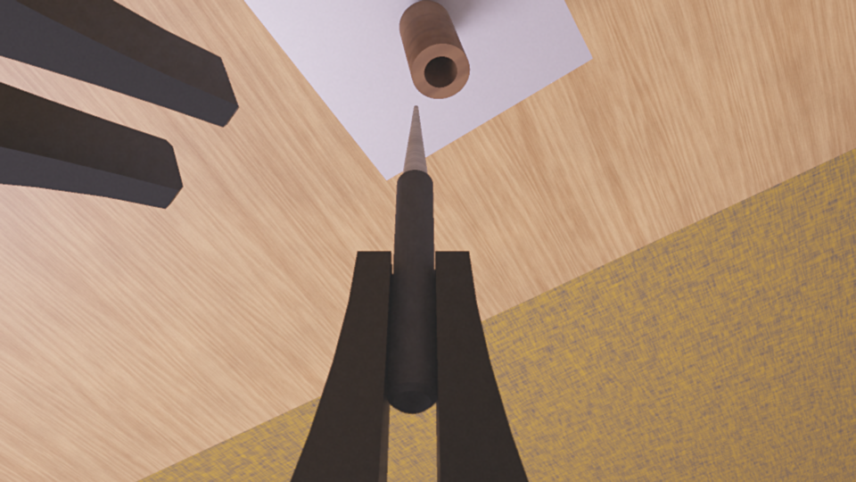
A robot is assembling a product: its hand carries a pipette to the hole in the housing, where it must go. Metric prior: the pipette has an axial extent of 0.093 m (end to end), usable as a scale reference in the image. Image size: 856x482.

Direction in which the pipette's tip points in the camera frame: [0.00, -0.65, 0.76]
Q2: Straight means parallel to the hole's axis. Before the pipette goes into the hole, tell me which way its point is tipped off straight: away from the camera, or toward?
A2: Toward
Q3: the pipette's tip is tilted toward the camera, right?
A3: yes
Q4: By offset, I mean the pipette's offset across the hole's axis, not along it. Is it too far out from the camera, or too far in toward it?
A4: Too far in toward the camera, 2.7 mm.
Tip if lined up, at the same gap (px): [452, 105]
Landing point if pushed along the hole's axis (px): [407, 73]
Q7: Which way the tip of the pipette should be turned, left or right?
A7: It should be turned to the left.
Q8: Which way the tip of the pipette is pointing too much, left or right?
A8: It points too much to the right.
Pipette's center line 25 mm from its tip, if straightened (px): [428, 157]
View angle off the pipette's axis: 30.9°
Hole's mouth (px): [440, 72]
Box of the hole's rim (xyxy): [424, 56, 457, 87]
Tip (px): [416, 107]
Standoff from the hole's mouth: 20.4 mm
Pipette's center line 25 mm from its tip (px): [415, 163]
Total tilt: 8.1°
